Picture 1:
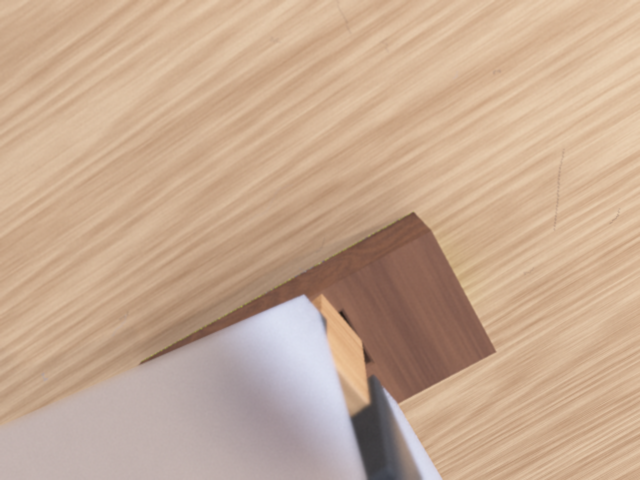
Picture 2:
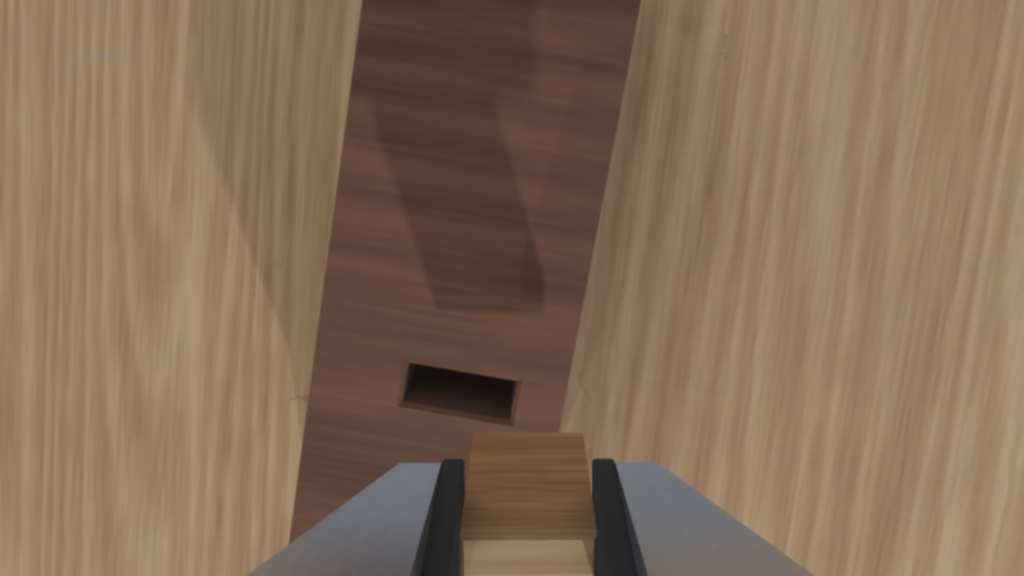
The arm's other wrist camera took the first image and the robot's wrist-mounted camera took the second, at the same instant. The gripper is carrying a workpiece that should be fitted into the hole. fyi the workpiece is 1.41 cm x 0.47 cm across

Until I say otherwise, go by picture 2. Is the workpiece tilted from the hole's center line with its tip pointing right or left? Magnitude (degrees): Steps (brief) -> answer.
Tip at (528, 448)
30 mm back along its center line: (528, 545)
If it were straight, that would be at (522, 554)
The difference has a component of 4.7 px right
At about 9.49 px/mm, that's 4.7 / 9.49 = 0.5 mm
Its back end leans asin(0.5 / 30) = 1° that way, so its tip points left
Answer: 1° left
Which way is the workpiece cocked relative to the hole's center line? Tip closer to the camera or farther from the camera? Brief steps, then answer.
If it were straight, the workpiece would be seen about 22° from end-on
It's seen about 20° from end-on
Its back end leans 22 - 20 = 2° closer to the camera, so its tip points farther from the camera
Answer: Farther
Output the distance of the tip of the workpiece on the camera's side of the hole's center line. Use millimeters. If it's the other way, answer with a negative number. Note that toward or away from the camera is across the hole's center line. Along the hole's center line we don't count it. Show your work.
Picture 2: tip at (528, 448), hole at (459, 392)
Picture 1: tip at (333, 323), hole at (346, 342)
Let g be the gap along the axis, d the offset away from picture 2's camera, and s the offset to the right in picture 2
s ≈ 10.2 mm
In picture 2 it looks 5.1 mm out along the axis: 0.33 g + 0.94 d - 0.08 s = 5.1
In picture 1 it looks -4.8 mm out along the axis: 0.35 g - 0.34 d - 0.87 s = -4.8
Solving: g = 13.2 mm, d = 1.6 mm
Answer: -1.6
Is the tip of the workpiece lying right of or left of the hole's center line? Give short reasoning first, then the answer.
Tip at (528, 448), hole at (459, 392)
Gap along the axis ≈ 13.1 mm
Pushed straight in, it lands at (529, 414)
Its miss has a component of 73.0 px right
Scale that way ≈ 7.16 px/mm
Offset = 73.0 / 7.16 = 10.2 mm
Answer: Right
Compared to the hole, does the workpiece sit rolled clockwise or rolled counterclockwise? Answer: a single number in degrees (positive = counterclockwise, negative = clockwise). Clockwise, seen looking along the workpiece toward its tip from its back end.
10
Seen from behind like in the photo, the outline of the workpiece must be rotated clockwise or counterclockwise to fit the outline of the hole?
clockwise
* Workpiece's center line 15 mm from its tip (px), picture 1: (334, 347)
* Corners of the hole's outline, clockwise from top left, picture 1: (321, 322), (341, 311), (371, 362), (351, 373)
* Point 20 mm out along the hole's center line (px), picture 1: (352, 375)
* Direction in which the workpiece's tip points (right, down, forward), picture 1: [0.01, -0.21, 0.98]
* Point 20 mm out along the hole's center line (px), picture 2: (447, 445)
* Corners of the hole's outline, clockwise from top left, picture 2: (408, 363), (516, 382), (509, 421), (401, 403)
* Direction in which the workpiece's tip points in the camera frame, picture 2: [0.01, -0.21, 0.98]
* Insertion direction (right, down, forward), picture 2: [0.03, -0.24, 0.97]
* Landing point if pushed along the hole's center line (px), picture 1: (331, 305)
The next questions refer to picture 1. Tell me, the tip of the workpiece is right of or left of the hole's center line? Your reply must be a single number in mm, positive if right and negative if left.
-2.3
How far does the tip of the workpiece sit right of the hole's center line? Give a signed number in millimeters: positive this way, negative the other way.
-2.3
